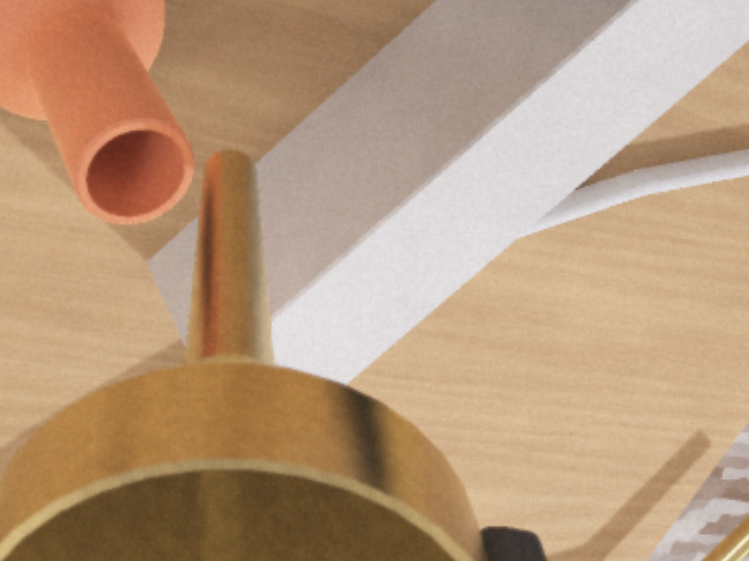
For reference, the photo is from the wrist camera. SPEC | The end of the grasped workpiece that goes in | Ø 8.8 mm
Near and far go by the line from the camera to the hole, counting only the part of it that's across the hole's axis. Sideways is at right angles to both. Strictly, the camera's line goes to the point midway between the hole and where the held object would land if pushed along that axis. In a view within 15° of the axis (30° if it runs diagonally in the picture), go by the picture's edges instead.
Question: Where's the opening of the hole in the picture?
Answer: [136, 174]

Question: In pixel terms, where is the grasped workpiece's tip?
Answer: [230, 174]

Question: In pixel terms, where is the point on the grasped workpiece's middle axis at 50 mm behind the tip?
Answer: [229, 407]

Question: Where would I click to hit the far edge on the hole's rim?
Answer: [157, 209]

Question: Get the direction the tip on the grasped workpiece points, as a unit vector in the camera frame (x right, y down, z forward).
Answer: [0.01, -0.41, 0.91]

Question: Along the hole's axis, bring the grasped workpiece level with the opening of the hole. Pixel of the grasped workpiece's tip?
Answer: [225, 167]

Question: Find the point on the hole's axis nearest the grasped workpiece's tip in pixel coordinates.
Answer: [139, 181]

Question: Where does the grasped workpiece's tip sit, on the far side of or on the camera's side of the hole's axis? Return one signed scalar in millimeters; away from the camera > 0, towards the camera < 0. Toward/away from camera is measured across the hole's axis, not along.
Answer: 6.0

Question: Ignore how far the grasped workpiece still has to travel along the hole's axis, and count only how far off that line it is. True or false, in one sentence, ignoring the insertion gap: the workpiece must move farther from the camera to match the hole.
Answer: False, it must not move farther from the camera.

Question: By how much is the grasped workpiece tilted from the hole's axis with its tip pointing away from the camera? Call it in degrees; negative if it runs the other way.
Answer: 15

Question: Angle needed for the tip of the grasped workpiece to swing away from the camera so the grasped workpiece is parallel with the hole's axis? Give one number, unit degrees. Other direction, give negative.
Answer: -15
